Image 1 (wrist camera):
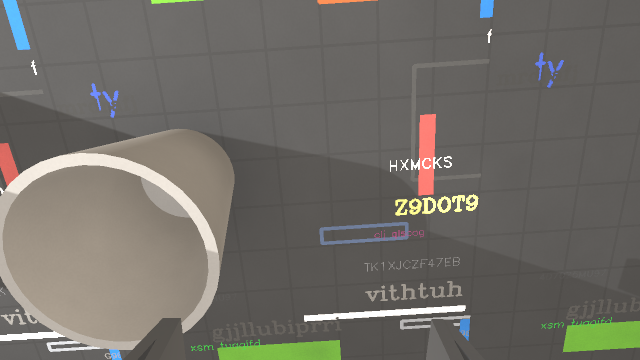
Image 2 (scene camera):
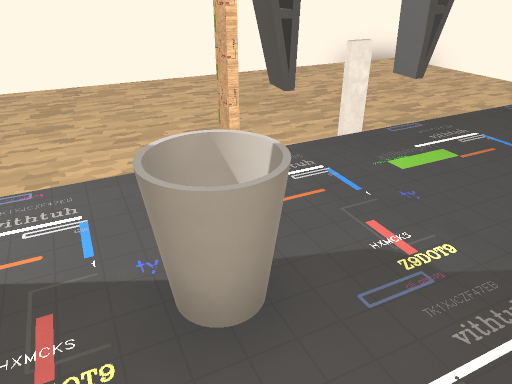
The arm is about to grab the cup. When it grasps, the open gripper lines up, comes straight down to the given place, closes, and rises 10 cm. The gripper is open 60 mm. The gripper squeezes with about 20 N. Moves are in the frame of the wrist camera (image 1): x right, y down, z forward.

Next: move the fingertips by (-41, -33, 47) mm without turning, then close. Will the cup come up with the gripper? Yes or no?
Yes

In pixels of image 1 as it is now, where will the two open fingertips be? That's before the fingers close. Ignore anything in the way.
(116, 200) and (282, 202)
